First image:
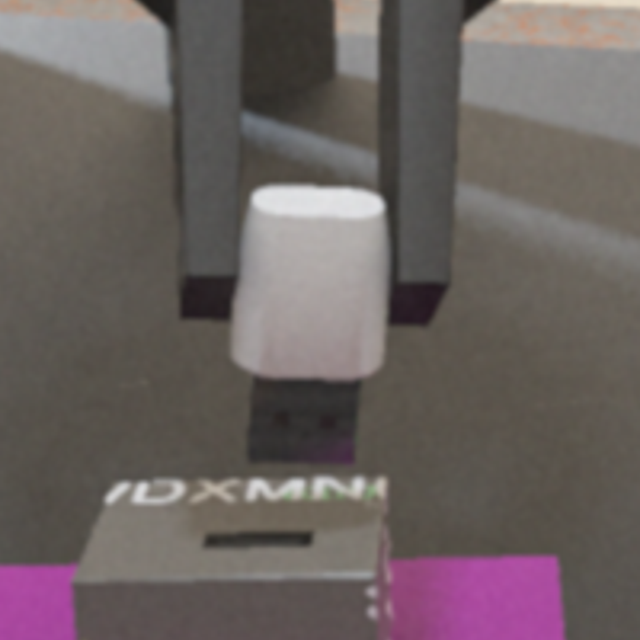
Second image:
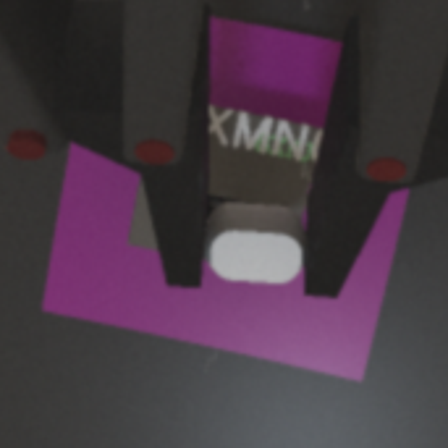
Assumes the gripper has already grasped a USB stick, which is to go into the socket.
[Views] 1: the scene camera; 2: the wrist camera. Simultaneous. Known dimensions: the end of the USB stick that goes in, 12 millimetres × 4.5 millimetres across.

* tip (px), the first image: (300, 455)
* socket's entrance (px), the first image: (258, 539)
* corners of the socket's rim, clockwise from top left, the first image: (206, 532), (315, 530), (312, 546), (201, 548)
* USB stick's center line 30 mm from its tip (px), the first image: (317, 209)
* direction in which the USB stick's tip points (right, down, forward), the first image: [-0.07, 0.91, 0.41]
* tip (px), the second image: (254, 215)
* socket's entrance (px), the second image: (232, 211)
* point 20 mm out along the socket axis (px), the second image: (220, 215)
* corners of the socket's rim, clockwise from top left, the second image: (204, 193), (266, 206), (260, 230), (199, 217)
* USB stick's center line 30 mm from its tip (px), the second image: (256, 255)
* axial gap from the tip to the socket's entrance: 9.6 mm
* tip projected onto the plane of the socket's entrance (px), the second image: (258, 213)
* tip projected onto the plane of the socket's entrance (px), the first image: (304, 536)
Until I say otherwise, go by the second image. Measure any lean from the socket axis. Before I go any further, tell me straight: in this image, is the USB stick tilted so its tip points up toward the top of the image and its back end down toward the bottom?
Yes
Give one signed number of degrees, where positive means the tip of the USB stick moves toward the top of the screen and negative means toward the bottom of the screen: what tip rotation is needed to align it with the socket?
-10
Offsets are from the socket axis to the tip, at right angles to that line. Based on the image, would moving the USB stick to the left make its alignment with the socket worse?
No
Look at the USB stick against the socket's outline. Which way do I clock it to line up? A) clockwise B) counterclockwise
A
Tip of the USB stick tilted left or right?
Left
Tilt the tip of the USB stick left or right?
Right
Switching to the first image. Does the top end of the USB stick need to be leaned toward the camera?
No
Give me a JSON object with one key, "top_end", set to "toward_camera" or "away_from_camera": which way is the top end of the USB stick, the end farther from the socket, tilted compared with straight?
{"top_end": "toward_camera"}
